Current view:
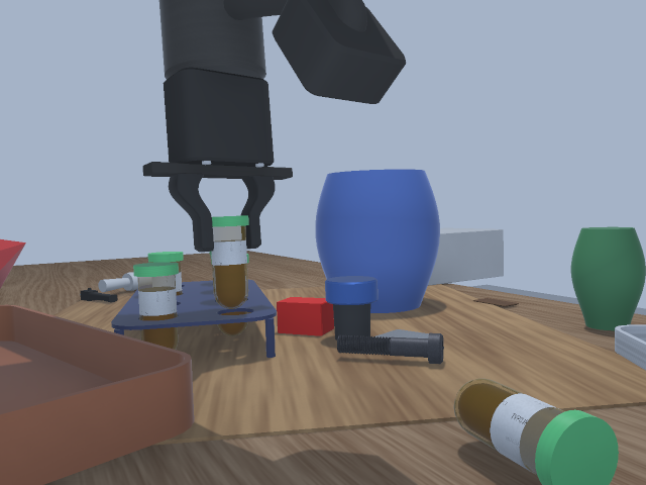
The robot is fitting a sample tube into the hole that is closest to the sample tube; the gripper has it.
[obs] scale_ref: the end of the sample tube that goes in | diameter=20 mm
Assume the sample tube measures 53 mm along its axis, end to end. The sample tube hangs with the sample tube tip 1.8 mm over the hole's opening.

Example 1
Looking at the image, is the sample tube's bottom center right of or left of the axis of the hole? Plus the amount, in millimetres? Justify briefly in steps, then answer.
Bottom at (232, 308), hole at (235, 311)
Gap along the axis ≈ 1.8 mm
Pushed straight in, it lands at (232, 311)
Its miss has a component of 3.6 px left
Scale that way ≈ 1.75 px/mm
Offset = 3.6 / 1.75 = 2.1 mm
Answer: left, 2.1 mm
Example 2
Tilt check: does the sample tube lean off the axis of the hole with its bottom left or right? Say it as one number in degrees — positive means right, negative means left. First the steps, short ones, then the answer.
Bottom at (232, 308)
50 mm back along its center line: (227, 222)
If it were straight, that would be at (228, 221)
The difference has a component of 0.8 px left
At about 1.77 px/mm, that's 0.8 / 1.77 = 0.5 mm
Its back end leans asin(0.5 / 50) = 1° that way, so its bottom points right
Answer: 1
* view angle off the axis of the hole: 80°
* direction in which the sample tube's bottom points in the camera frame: [0.04, 1.00, 0.05]
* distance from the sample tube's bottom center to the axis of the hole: 2.3 mm
